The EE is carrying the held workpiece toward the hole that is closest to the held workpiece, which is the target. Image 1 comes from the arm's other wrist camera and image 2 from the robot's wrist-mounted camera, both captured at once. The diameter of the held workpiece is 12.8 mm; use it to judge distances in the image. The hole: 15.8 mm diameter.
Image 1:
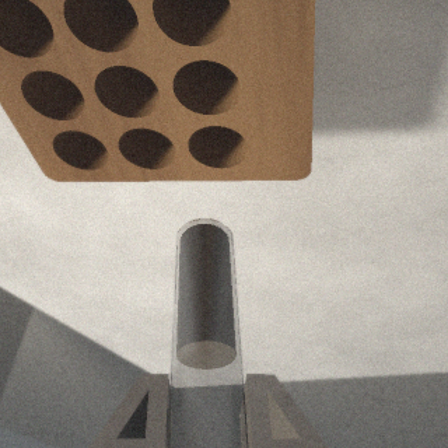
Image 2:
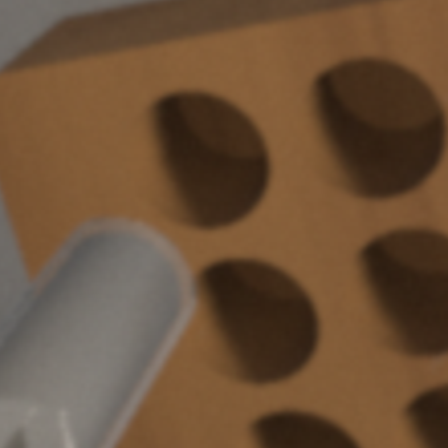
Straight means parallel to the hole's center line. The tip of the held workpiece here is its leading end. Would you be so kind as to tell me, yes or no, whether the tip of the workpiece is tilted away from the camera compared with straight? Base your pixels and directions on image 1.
Yes
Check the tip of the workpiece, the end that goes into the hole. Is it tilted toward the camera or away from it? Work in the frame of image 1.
Away from it
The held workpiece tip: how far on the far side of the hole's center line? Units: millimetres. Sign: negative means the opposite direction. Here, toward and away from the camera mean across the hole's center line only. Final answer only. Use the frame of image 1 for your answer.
-1
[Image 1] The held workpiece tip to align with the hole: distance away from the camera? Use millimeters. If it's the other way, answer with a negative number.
+1
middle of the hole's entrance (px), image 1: [217, 148]
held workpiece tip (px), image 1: [204, 235]
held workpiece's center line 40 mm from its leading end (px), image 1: [207, 421]
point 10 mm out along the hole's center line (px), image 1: [213, 177]
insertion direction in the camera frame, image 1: [0.13, -0.78, 0.61]
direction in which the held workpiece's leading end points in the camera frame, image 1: [0.00, -0.71, 0.71]
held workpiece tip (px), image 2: [132, 274]
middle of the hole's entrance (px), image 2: [198, 161]
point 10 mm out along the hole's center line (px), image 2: [176, 195]
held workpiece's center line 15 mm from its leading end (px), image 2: [67, 368]
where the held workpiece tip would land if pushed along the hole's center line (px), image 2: [199, 166]
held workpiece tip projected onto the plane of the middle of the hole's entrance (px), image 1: [217, 146]
